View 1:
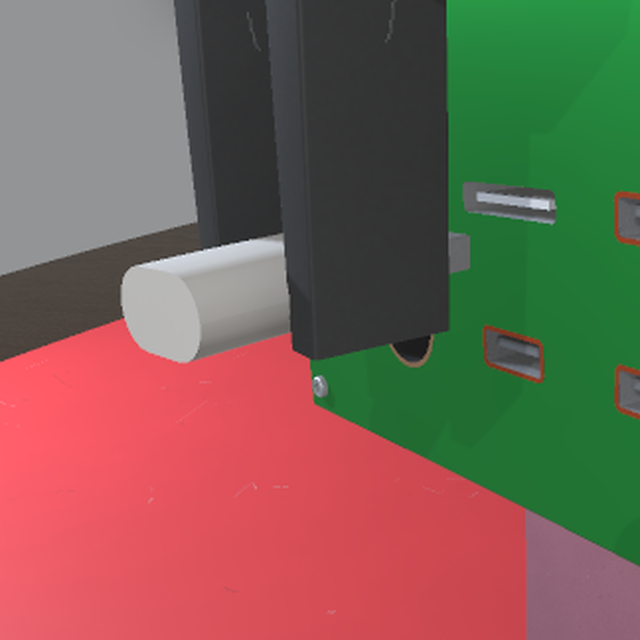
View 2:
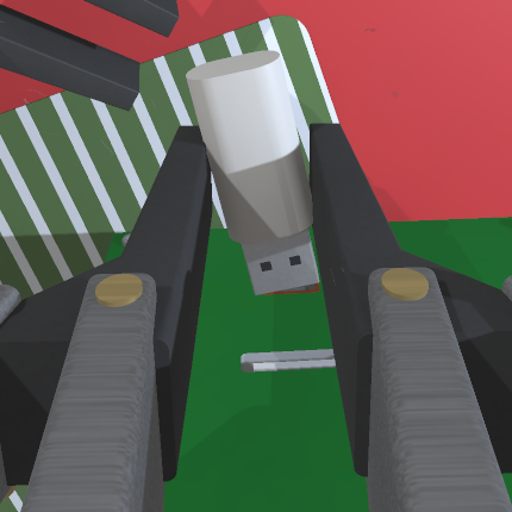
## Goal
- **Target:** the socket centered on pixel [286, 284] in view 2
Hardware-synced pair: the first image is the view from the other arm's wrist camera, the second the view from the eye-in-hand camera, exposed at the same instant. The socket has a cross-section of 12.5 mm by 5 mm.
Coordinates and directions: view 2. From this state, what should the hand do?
Swing the grasped connector's back end 11.9° right, pivoting on its tip. Turn it 2.5° counterclockwise, as seen from its back end. Shift the grasped connector 17.7 mm farther from the camera. Then slide it straight in.
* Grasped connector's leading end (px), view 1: (437, 246)
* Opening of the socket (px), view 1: (512, 353)
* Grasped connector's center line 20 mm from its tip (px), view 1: (321, 272)
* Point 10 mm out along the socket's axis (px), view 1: (456, 366)
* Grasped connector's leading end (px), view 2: (286, 282)
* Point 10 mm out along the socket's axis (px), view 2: (286, 243)
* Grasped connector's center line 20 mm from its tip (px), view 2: (262, 186)
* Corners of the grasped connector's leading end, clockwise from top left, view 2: (254, 281), (317, 268), (319, 283), (254, 296)
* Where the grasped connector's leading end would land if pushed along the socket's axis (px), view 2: (286, 342)
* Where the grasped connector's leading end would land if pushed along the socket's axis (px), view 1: (515, 234)
